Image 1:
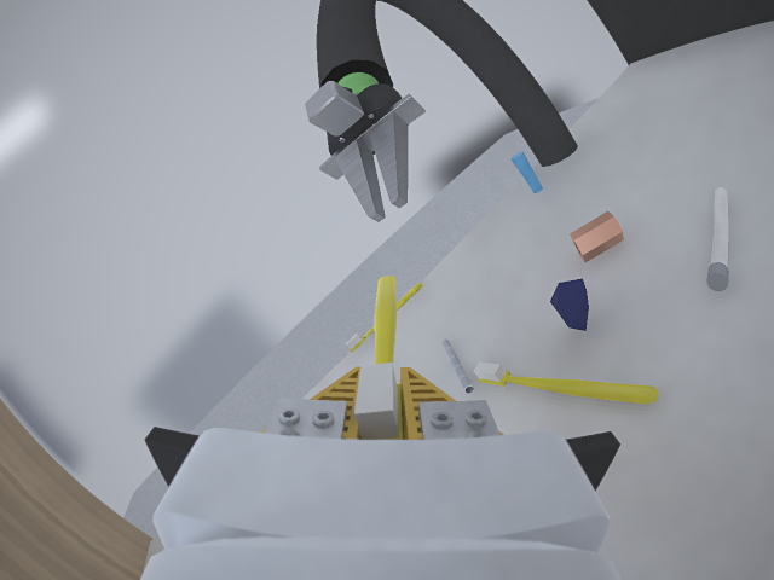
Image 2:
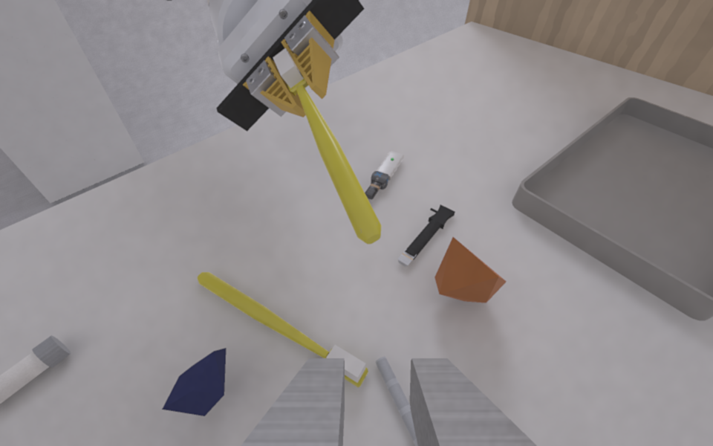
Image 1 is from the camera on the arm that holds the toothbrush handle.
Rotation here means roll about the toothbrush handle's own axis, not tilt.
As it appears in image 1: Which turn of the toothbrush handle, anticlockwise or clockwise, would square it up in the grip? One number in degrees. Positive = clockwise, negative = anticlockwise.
10
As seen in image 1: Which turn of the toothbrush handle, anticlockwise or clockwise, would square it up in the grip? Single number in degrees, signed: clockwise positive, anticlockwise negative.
10
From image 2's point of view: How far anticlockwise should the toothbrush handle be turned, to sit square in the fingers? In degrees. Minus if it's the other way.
10
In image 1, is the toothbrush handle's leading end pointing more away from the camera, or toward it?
Away
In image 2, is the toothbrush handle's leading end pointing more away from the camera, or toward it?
Toward
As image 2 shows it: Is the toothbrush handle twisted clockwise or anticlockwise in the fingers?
Clockwise
